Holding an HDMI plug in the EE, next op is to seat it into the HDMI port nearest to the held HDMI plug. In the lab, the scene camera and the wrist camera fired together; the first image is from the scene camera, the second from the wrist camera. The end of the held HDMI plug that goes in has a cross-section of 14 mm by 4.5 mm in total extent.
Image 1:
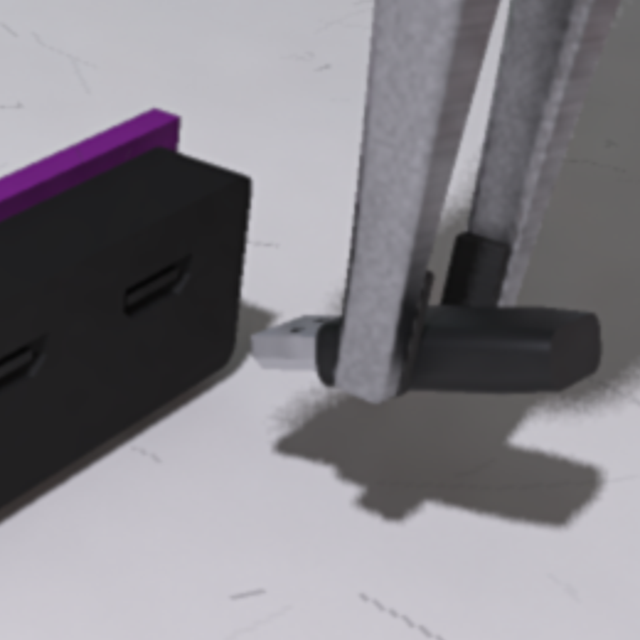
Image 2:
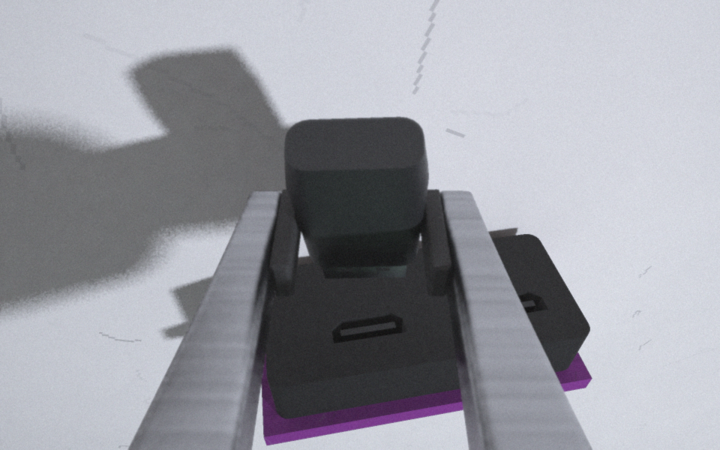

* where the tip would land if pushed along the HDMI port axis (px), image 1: [159, 296]
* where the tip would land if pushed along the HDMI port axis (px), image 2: [364, 322]
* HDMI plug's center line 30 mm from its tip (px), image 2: [357, 176]
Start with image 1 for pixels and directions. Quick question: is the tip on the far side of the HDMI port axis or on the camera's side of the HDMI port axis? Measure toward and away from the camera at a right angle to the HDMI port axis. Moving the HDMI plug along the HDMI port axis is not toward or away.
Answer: far side
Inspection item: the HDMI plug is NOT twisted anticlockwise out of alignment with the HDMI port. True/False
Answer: True
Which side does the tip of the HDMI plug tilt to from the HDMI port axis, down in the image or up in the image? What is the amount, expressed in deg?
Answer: down, 17°
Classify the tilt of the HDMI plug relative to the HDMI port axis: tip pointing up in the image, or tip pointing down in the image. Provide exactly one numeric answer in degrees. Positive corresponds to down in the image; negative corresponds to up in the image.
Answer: 17
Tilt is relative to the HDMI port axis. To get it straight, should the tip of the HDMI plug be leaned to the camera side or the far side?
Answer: Lean it 4° to the camera side.
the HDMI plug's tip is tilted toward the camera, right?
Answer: no
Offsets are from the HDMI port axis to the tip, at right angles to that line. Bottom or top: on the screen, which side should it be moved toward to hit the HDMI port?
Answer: top
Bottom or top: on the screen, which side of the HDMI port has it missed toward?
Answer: bottom
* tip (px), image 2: [365, 266]
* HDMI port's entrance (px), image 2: [368, 326]
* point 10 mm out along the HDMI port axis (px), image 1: [224, 314]
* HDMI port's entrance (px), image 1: [157, 289]
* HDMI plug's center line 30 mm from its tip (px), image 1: [515, 349]
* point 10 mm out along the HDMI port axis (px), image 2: [368, 297]
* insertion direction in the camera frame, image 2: [0.00, 0.70, 0.71]
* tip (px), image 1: [278, 342]
